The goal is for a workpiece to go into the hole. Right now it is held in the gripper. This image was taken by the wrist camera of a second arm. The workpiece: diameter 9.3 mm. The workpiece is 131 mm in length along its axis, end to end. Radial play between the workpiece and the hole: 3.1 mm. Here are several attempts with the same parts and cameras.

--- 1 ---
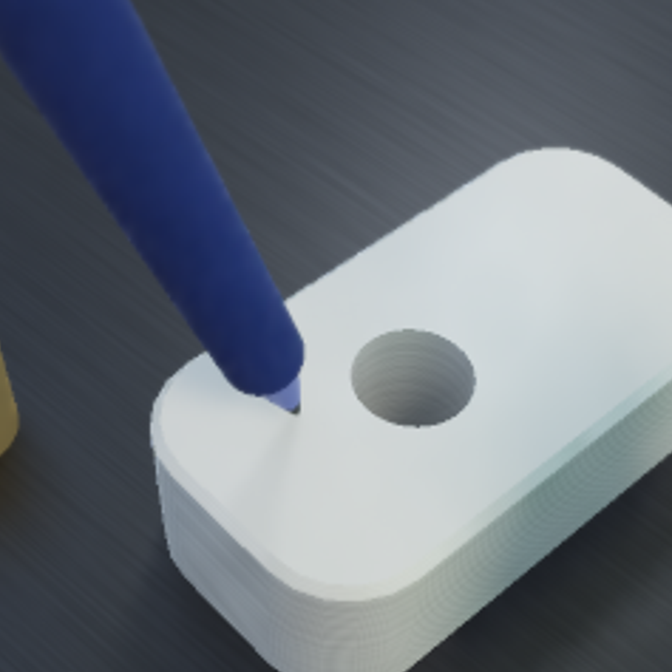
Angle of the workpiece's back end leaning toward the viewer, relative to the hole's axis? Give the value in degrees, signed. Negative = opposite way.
+18
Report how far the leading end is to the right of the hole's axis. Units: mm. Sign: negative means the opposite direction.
-13.8
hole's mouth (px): (413, 377)
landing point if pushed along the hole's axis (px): (296, 413)
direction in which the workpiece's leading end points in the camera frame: [0.16, 0.25, 0.96]
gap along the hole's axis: 0.3 mm

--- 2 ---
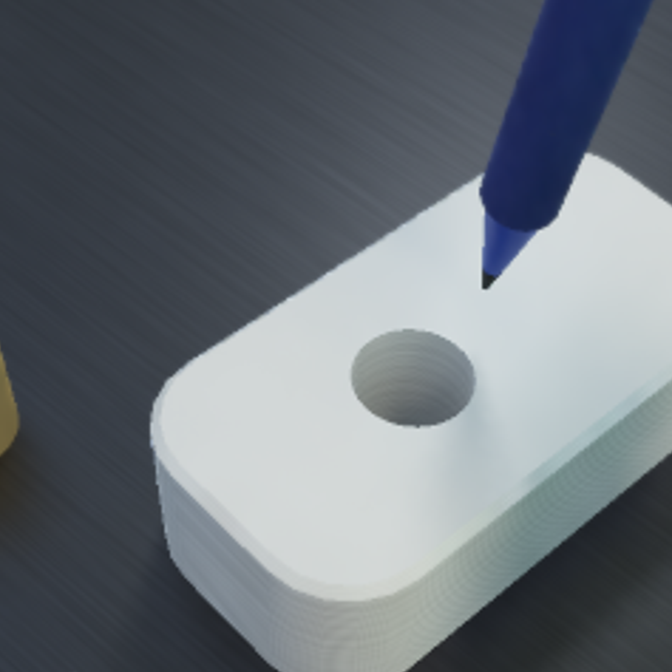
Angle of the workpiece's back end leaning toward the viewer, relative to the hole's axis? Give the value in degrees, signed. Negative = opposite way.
+7
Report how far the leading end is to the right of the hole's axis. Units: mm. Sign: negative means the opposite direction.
+7.1
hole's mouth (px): (413, 377)
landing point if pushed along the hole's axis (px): (478, 322)
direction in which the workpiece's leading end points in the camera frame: [-0.15, 0.40, 0.91]
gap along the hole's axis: 6.5 mm

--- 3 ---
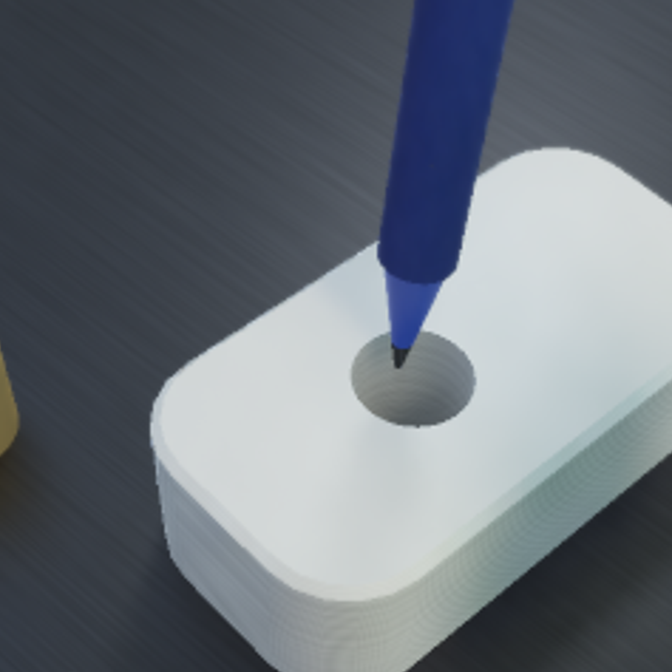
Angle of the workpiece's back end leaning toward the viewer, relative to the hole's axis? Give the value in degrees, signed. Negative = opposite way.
-6
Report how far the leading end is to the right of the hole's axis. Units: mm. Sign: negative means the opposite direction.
-2.0
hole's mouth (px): (413, 377)
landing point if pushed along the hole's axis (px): (397, 367)
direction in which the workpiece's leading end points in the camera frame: [-0.11, 0.61, 0.78]
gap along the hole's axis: 0.2 mm
